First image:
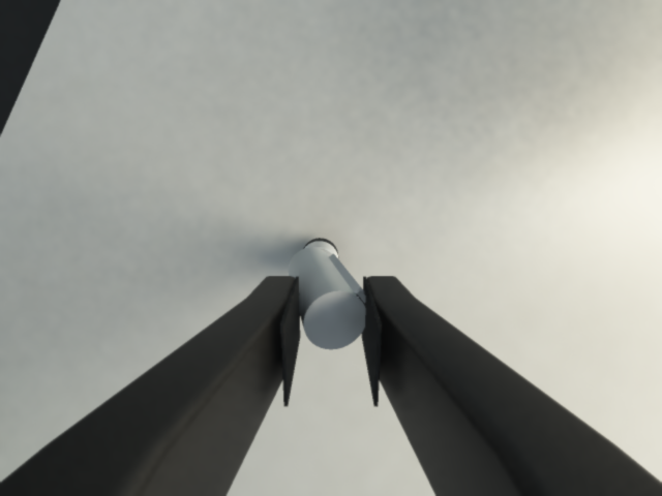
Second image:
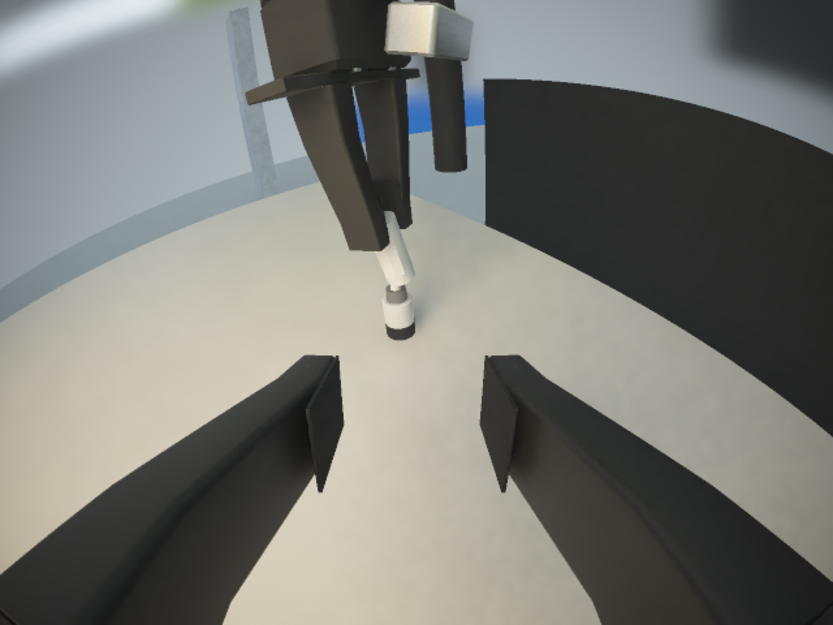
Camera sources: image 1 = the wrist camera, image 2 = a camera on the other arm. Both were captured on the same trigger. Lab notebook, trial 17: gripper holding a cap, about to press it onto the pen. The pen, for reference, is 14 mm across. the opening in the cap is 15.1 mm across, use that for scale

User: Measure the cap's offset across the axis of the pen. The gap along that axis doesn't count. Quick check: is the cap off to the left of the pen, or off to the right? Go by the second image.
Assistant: It's off to the right.
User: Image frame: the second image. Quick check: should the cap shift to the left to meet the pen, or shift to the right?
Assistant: It should shift to the left.
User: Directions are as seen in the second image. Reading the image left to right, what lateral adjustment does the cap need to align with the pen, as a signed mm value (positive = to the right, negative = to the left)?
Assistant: -4.2 mm
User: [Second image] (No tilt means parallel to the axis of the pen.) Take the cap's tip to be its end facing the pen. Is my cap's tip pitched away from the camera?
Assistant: Yes.
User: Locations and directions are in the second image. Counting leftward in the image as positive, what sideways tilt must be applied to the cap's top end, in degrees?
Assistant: -12°
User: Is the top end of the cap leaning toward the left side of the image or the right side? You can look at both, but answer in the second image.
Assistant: Left side
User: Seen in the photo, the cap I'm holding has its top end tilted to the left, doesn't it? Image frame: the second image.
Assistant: Yes
